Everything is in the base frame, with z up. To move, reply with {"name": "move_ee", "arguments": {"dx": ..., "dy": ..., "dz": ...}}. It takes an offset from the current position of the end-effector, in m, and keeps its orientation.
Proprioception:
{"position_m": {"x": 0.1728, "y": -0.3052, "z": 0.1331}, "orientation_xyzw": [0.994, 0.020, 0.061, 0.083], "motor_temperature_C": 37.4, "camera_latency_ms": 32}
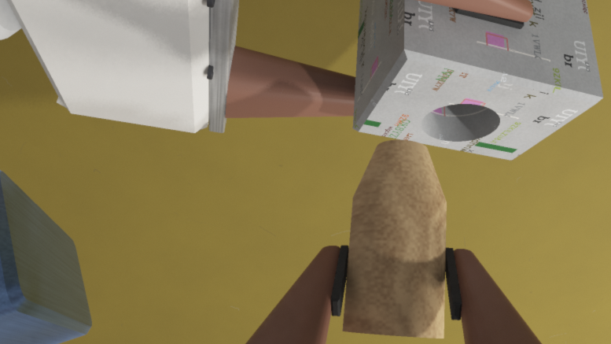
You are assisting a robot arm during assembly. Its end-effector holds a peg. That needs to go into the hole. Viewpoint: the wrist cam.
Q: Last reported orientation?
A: [0.994, 0.020, 0.061, 0.083]
